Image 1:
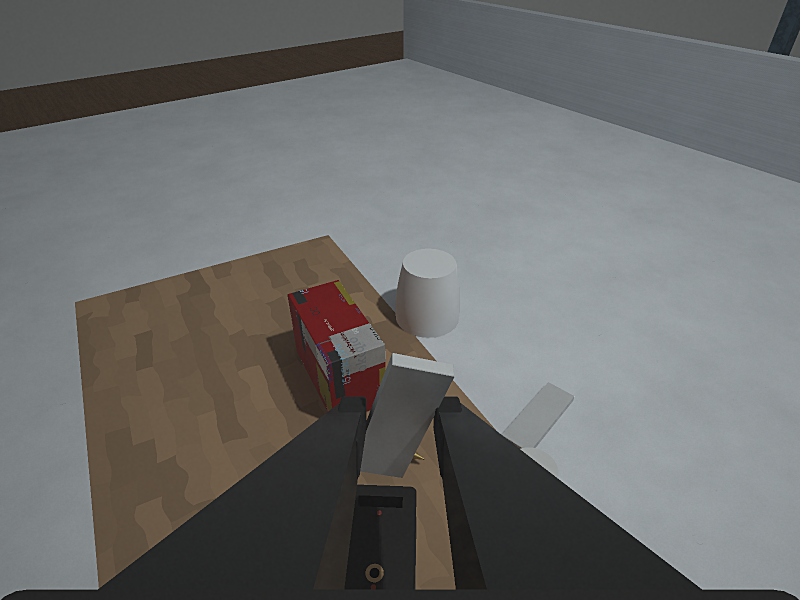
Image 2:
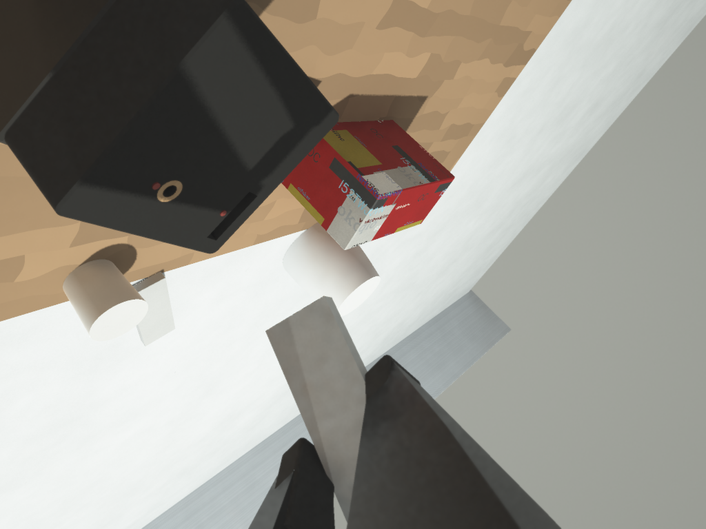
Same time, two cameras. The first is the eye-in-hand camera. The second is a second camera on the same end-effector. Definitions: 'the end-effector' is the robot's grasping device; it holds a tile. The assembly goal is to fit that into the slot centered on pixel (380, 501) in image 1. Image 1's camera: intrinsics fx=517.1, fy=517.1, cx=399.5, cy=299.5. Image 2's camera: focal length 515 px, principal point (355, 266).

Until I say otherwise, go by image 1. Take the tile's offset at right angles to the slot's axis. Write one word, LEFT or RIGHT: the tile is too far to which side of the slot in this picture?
LEFT
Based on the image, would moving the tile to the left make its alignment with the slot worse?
Yes
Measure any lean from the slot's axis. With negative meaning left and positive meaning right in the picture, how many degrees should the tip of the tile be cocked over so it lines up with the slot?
15°
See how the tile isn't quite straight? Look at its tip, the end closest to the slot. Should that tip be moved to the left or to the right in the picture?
Right
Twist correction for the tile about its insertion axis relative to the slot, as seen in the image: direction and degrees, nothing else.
clockwise 2°
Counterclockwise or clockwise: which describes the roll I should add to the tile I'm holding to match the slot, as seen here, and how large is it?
Clockwise, 2°.
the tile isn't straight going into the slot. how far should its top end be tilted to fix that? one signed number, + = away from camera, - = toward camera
+4°
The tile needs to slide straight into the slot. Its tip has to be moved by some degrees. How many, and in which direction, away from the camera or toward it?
4 degrees, toward the camera.
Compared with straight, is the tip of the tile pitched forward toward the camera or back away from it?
The tip is pitched back away from the camera.
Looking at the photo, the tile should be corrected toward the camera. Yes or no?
No
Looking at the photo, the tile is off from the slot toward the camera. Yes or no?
Yes
